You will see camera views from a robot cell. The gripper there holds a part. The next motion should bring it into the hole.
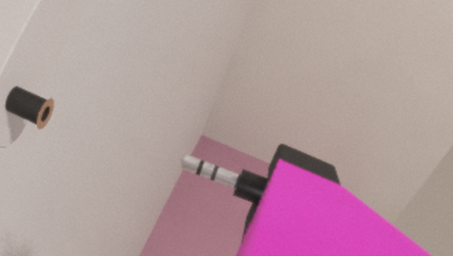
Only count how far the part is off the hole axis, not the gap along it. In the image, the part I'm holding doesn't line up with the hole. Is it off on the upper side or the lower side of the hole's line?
upper

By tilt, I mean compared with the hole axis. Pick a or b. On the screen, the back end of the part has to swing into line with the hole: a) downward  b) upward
a

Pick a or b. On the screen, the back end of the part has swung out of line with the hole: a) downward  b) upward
b
